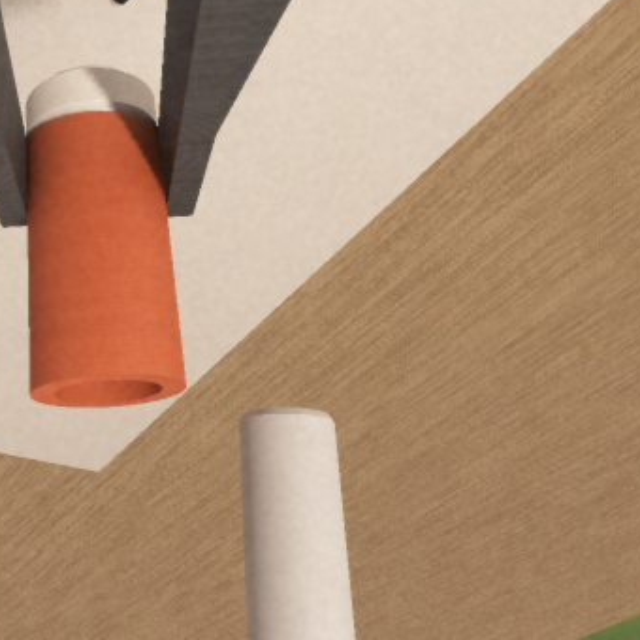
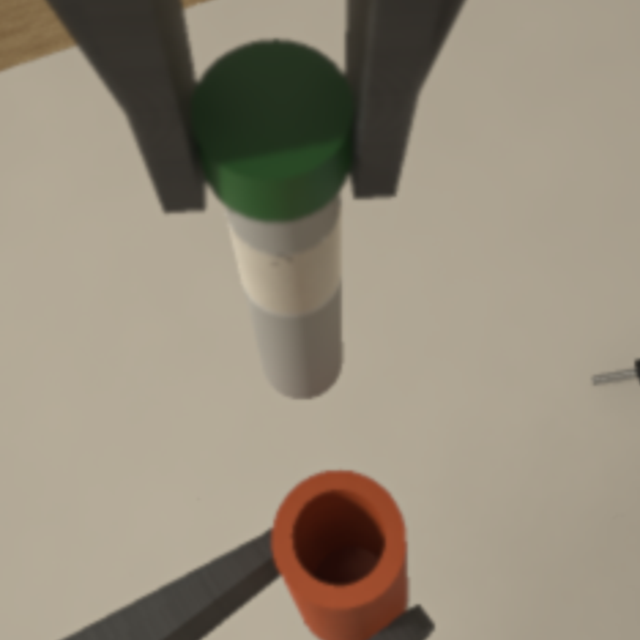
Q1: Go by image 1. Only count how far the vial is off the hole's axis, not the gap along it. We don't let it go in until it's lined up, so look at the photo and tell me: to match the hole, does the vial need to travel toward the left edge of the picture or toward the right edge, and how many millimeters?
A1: Toward the left edge, 23.9 mm
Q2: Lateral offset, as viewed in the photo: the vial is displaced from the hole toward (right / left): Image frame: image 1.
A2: Right
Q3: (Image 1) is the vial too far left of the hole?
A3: no
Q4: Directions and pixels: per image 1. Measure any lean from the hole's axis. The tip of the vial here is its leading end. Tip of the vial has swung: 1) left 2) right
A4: 2
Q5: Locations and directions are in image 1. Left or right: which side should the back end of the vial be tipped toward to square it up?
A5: Right
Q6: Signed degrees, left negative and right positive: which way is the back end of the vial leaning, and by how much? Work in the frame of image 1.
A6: -6°
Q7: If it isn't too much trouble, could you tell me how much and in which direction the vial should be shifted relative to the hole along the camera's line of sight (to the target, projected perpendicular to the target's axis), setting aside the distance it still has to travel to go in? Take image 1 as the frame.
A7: 15.2 mm toward the camera
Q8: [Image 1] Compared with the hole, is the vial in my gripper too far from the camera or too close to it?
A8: It's too far from the camera.
